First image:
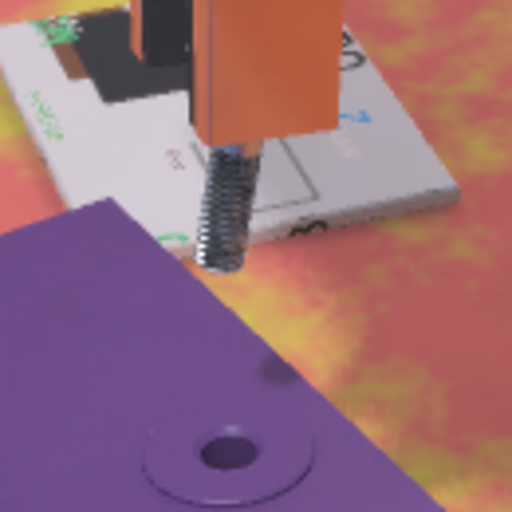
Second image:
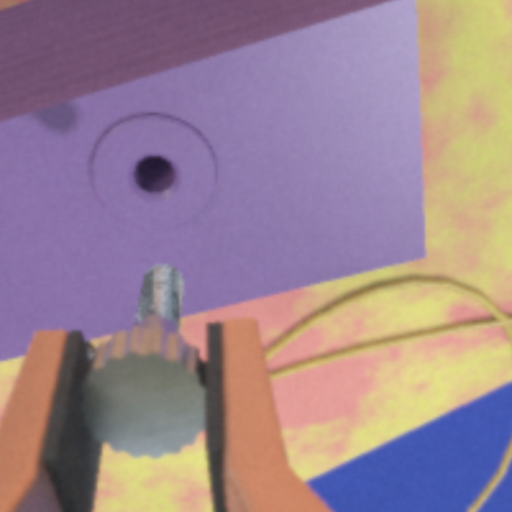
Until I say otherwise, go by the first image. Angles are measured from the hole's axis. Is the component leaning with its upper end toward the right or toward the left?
Its upper end is leaning toward the right.
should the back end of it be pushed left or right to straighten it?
left
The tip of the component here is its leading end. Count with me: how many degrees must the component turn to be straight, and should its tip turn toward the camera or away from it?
7 degrees, away from the camera.
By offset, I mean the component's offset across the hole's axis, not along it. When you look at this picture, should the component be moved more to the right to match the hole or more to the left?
left
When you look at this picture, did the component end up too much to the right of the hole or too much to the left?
right
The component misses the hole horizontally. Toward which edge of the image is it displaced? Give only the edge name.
right
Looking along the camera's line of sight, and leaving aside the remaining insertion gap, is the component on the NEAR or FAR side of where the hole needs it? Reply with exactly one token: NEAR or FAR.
NEAR
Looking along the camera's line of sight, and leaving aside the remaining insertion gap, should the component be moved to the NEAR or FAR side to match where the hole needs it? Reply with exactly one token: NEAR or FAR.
FAR
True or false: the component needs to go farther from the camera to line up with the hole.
True
